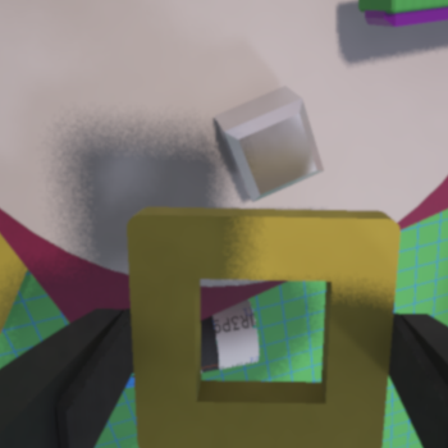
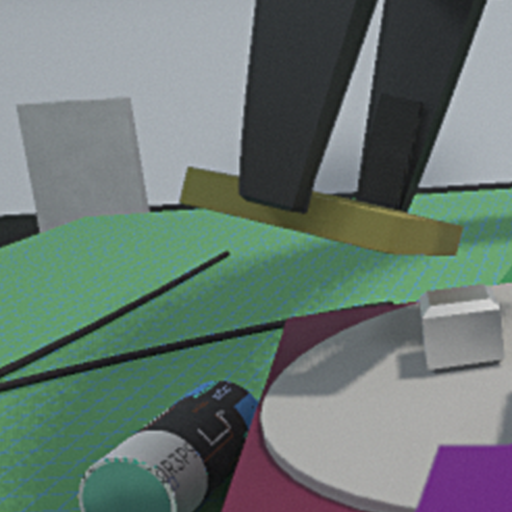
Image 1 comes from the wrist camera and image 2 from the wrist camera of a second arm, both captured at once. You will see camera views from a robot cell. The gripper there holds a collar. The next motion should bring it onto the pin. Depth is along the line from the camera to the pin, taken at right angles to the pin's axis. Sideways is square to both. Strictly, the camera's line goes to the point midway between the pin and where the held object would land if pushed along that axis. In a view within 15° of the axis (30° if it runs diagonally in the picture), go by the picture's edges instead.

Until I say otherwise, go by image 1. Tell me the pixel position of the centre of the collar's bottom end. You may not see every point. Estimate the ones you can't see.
(262, 325)
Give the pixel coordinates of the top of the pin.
(279, 155)
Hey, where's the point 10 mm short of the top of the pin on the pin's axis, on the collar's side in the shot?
(293, 172)
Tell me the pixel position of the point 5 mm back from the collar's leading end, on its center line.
(262, 336)
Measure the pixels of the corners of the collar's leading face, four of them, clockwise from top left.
(137, 206), (390, 210), (372, 431), (147, 428)
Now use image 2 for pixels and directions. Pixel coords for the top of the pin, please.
(457, 294)
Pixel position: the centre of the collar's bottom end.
(330, 231)
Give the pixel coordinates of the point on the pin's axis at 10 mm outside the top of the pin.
(453, 253)
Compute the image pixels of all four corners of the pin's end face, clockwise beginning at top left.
(426, 290), (483, 283), (489, 298), (429, 306)
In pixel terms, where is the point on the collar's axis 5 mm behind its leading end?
(335, 212)
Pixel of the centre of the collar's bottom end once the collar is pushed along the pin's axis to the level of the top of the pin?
(337, 289)
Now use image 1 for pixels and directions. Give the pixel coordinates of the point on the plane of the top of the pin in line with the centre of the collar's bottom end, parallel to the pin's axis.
(246, 286)
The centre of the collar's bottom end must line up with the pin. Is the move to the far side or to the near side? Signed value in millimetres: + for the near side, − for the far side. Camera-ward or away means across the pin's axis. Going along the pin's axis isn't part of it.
26.3
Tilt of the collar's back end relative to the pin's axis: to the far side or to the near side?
Near side
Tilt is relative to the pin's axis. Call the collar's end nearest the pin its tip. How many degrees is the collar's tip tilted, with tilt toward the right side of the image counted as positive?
6°
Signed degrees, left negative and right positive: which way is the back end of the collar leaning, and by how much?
-6°
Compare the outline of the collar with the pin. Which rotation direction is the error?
Clockwise
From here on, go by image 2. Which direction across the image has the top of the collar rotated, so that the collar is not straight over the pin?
Right
